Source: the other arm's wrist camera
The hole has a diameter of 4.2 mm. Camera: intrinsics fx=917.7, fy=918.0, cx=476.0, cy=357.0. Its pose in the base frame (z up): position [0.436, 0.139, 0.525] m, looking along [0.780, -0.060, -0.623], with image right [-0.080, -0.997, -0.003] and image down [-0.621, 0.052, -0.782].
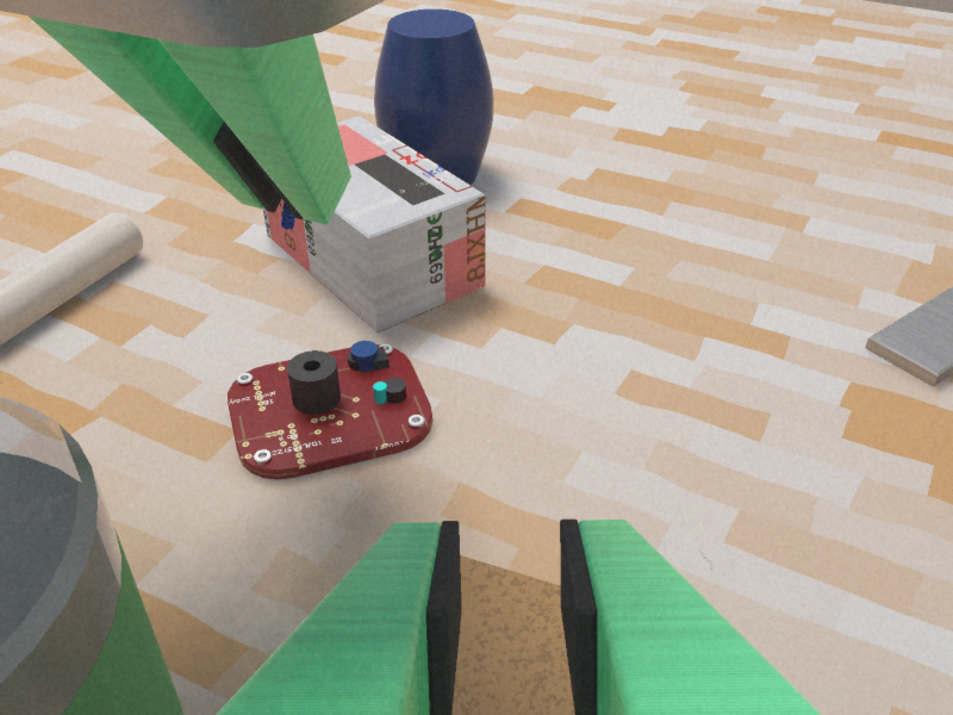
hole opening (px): (311, 365)
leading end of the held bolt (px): (287, 225)
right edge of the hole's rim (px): (320, 364)
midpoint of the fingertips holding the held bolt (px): (297, 192)
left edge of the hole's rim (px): (303, 367)
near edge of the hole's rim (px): (312, 371)
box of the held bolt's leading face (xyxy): [280, 220, 294, 230]
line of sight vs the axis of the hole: 52 degrees
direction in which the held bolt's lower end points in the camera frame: [-0.26, 0.57, 0.78]
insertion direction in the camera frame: [0.00, 0.78, 0.62]
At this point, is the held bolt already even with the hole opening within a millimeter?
no
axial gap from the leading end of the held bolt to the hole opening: 38.5 mm
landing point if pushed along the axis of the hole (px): (307, 358)
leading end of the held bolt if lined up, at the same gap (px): (291, 231)
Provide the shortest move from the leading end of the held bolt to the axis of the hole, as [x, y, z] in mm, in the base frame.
[-2.9, -1.2, 0.0]
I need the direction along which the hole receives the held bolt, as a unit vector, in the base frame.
[0.00, 0.00, -1.00]
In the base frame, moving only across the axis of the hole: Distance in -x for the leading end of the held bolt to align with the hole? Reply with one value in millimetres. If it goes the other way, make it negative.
2.9
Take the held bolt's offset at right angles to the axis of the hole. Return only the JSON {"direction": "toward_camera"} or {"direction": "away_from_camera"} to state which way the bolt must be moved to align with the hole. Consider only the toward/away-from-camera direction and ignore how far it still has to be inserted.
{"direction": "toward_camera"}
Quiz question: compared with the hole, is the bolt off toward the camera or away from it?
Away from it
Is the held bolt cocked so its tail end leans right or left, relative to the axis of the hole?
right
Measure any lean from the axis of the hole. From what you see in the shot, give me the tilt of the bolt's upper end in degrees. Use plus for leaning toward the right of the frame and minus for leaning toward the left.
12°
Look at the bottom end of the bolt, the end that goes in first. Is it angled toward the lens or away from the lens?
away
